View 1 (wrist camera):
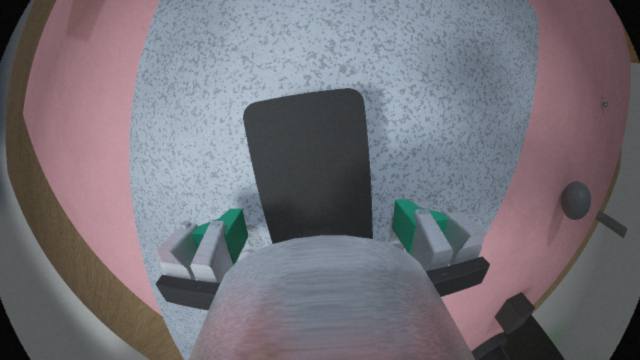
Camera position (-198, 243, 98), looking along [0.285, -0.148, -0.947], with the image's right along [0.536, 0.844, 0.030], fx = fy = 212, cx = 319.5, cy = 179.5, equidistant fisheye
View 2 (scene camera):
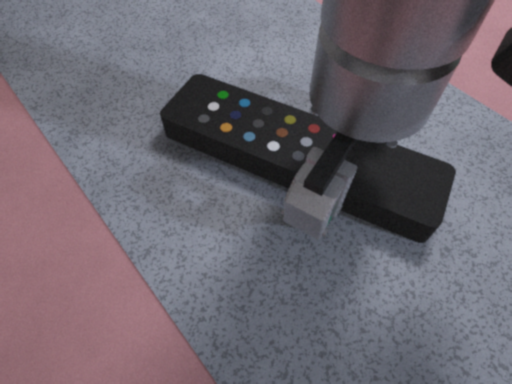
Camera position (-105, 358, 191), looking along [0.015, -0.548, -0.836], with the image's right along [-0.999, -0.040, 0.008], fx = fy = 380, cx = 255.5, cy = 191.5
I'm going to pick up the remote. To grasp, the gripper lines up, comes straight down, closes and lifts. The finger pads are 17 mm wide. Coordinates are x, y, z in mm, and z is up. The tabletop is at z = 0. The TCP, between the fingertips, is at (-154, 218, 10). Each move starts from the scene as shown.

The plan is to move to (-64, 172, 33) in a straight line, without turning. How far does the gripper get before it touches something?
All the way

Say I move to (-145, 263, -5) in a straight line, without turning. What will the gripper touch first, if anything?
The remote

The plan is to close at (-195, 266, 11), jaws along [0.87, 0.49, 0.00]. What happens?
It slips out as the fingers close.

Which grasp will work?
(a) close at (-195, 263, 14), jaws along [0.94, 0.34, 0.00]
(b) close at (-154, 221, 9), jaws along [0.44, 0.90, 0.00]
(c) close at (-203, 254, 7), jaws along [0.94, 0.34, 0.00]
(b)

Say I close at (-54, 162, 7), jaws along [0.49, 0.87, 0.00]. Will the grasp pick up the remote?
Yes

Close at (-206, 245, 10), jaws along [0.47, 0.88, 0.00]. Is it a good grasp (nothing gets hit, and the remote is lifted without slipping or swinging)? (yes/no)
yes
